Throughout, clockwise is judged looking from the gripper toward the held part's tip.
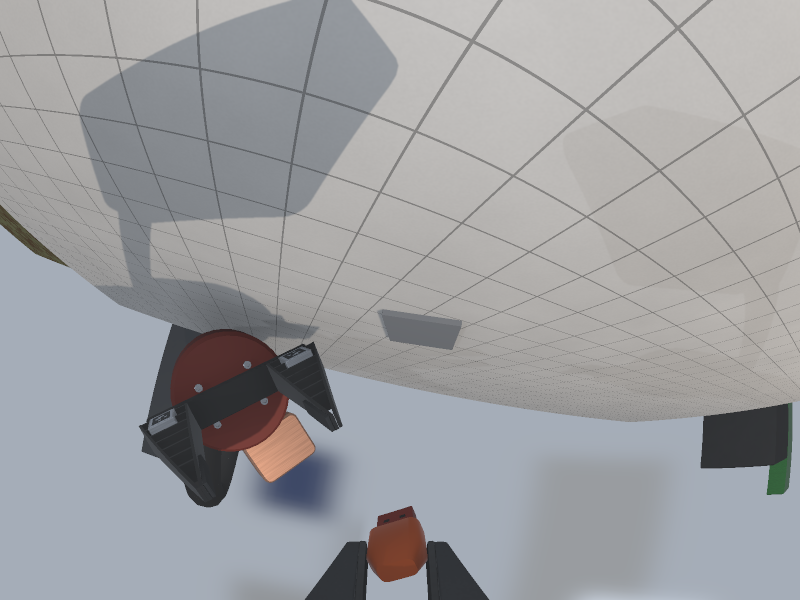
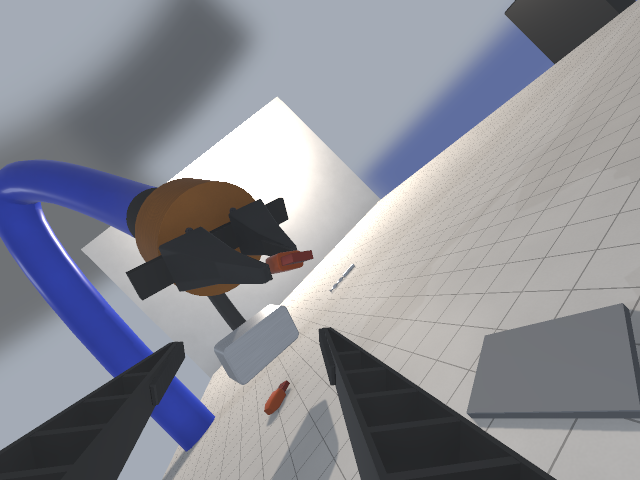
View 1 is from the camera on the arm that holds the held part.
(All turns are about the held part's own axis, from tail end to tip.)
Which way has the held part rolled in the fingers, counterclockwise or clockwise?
Counterclockwise

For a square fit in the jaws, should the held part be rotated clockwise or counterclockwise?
Clockwise

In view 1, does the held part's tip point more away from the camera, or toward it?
Away
